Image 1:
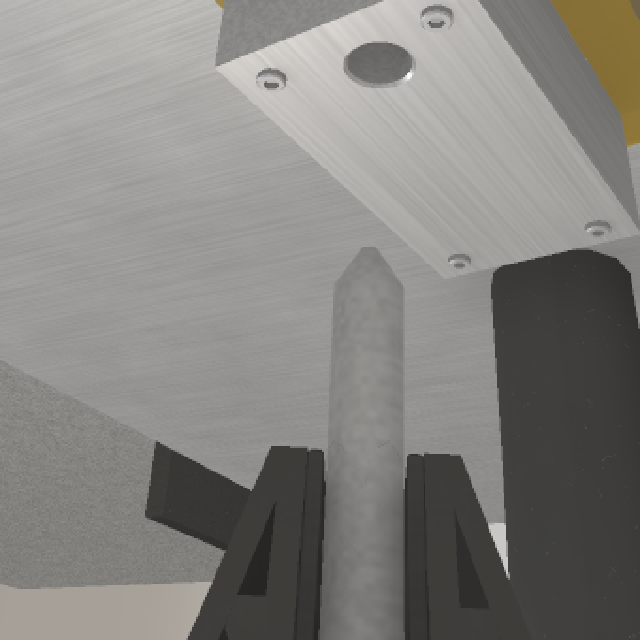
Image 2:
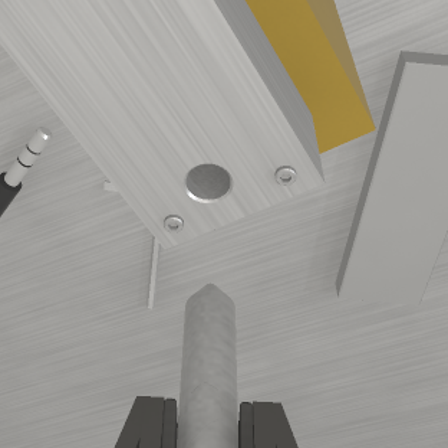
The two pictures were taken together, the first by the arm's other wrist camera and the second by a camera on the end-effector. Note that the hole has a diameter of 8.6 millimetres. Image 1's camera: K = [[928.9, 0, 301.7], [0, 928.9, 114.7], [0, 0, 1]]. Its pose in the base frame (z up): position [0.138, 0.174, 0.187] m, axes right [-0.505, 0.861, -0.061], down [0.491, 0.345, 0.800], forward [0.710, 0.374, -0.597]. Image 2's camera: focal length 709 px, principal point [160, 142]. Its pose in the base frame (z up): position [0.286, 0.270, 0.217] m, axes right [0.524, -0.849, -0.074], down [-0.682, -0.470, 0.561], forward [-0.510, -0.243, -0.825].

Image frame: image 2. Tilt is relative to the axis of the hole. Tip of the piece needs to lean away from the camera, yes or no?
No
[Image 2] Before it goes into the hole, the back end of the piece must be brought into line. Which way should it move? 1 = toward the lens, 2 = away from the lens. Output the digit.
2
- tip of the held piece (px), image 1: [369, 249]
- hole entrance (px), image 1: [379, 66]
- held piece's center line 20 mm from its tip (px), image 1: [365, 429]
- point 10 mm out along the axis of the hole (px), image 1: [378, 127]
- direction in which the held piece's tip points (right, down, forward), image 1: [0.06, -0.83, 0.55]
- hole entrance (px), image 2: [208, 183]
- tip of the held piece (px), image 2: [210, 288]
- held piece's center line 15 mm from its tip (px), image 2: [209, 361]
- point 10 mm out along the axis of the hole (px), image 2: [207, 217]
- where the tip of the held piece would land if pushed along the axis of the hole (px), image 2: [212, 183]
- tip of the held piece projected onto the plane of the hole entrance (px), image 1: [373, 66]
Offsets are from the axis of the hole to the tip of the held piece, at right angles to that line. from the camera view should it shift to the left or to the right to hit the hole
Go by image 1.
to the right
